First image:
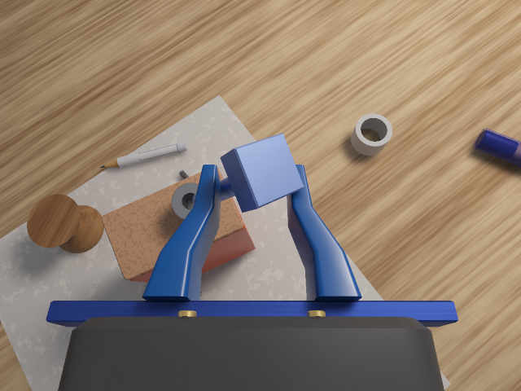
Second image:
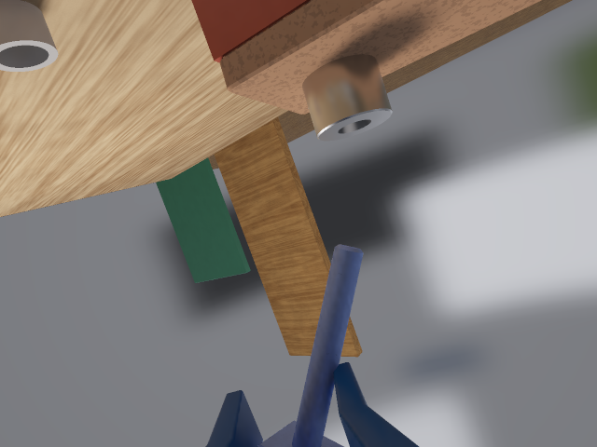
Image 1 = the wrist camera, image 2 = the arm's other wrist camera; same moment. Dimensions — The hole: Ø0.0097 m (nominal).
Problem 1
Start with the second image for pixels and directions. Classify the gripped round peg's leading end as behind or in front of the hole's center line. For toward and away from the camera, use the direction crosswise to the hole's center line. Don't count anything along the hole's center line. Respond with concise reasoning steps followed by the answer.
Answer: The second image: tip at (349, 246), hole at (354, 126)
The first image: tip at (199, 200), hole at (190, 201)
Let g be the gap along the axis, d the offset away from the second image's camera, and s the offset to the right in the second image
s ≈ -10.7 mm
In the second image it looks 29.6 mm out along the axis: 0.97 g + 0.23 d + 0.01 s = 29.6
In the first image it looks -2.9 mm across the axis (down is positive): -0.76 d + 0.65 s = -2.9
Solving: g = 31.9 mm, d = -5.3 mm
Answer: in front
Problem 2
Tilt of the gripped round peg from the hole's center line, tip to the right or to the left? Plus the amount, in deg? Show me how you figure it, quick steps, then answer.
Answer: Tip at (349, 246)
50 mm back along its center line: (310, 426)
If it were straight, that would be at (404, 428)
The difference has a component of 88.8 px to the left
At about 3.7 px/mm, that's 88.8 / 3.7 = 24.0 mm
Its rear end leans asin(24.0 / 50) = 29° that way, so its tip points to the right
Answer: 29 deg right
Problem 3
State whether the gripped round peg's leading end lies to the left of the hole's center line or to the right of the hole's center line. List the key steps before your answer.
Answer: Tip at (349, 246), hole at (354, 126)
Gap along the axis ≈ 31.8 mm
Pushed straight in, it lands at (316, 134)
Its miss has a component of 39.0 px to the left
Scale that way ≈ 3.66 px/mm
Offset = 39.0 / 3.66 = 10.7 mm
Answer: left
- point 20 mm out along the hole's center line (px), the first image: (182, 195)
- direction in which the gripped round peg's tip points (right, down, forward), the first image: [-0.48, 0.15, 0.86]
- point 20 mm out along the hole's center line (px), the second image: (375, 194)
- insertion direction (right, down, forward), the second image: [-0.28, -0.96, 0.04]
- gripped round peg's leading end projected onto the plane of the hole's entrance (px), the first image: (209, 208)
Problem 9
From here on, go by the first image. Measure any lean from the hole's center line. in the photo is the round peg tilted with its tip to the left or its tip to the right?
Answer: left
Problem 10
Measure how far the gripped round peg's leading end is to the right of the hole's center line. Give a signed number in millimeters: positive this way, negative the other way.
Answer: 11.1
